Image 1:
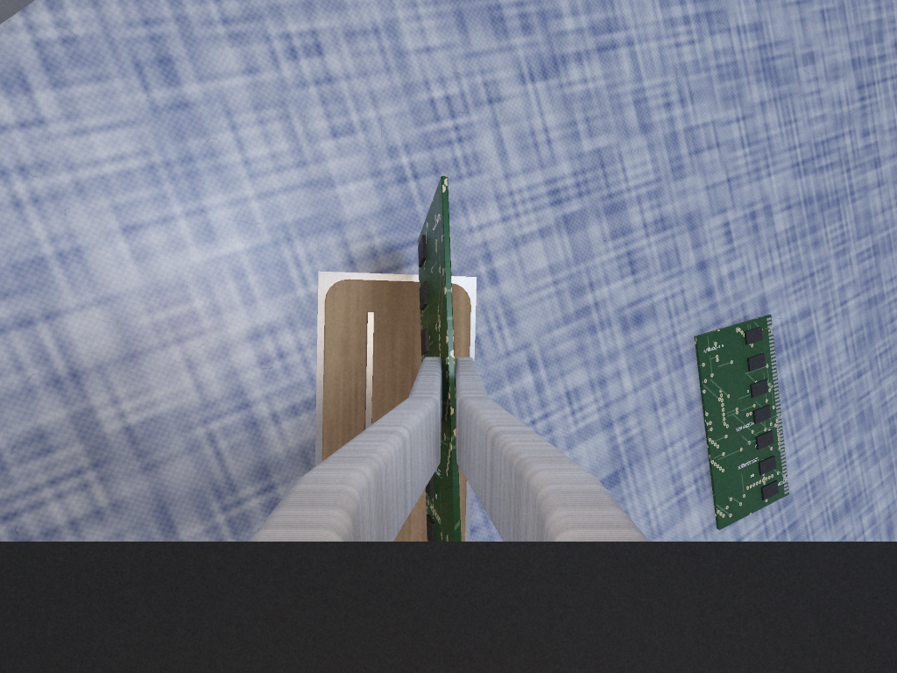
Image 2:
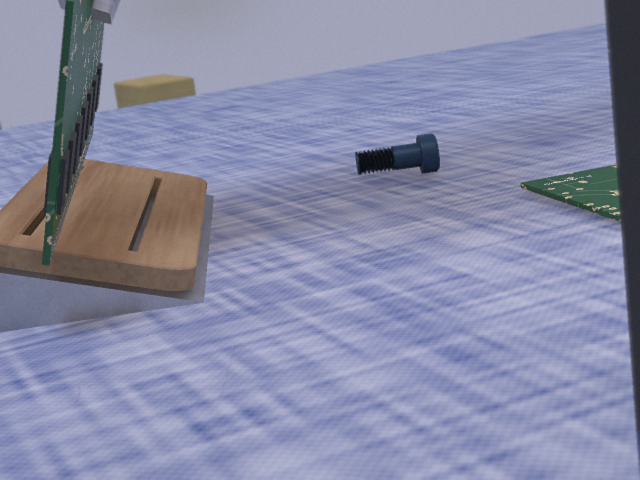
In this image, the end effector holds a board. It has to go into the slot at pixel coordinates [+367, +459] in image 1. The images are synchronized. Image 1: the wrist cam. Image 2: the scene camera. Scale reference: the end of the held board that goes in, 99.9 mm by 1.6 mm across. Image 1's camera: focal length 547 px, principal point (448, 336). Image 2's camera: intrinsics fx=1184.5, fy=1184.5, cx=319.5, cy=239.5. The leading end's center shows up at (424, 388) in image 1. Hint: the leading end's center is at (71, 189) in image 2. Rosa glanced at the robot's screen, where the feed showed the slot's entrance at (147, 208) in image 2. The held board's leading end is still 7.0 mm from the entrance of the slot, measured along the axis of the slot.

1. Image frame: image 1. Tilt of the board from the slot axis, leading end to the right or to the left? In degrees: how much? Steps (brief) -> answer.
Leading end at (424, 388)
50 mm back along its center line: (448, 385)
If it were straight, that would be at (445, 414)
The difference has a component of 3.4 px to the right
At about 4.11 px/mm, that's 3.4 / 4.11 = 0.8 mm
Its rear end leans asin(0.8 / 50) = 1° that way, so its leading end points to the left
Answer: 1° left
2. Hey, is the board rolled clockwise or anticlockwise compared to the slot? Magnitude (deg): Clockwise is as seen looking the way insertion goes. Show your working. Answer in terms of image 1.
Across its leading end, its midline runs from (420, 248) to (429, 535)
Matched to the slot, that would run from (425, 248) to (423, 535)
So it's rolled about 2° anticlockwise
Answer: 2° anticlockwise
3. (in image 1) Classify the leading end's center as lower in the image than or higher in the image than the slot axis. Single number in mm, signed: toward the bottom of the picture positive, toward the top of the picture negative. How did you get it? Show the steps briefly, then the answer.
Leading end at (424, 388), slot at (367, 459)
Gap along the axis ≈ 7.0 mm
Pushed straight in, it lands at (422, 385)
Its miss has a component of 72.9 px toward the top of the picture
Scale that way ≈ 2.91 px/mm
Offset = 72.9 / 2.91 = 25.1 mm
Answer: -25.1
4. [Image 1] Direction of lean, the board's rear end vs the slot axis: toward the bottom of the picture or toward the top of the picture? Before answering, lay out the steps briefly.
Leading end at (424, 388)
50 mm back along its center line: (448, 385)
If it were straight, that would be at (445, 414)
The difference has a component of 28.5 px toward the top of the picture
At about 4.13 px/mm, that's 28.5 / 4.13 = 6.9 mm
Its rear end leans asin(6.9 / 50) = 8° that way, so its leading end points toward the bottom of the picture
Answer: up
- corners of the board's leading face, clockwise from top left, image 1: (417, 248), (422, 248), (431, 535), (426, 535)
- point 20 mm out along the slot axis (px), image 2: (157, 136)
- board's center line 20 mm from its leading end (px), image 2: (78, 112)
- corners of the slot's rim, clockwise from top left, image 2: (155, 177), (161, 178), (136, 248), (128, 247)
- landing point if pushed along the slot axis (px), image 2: (67, 217)
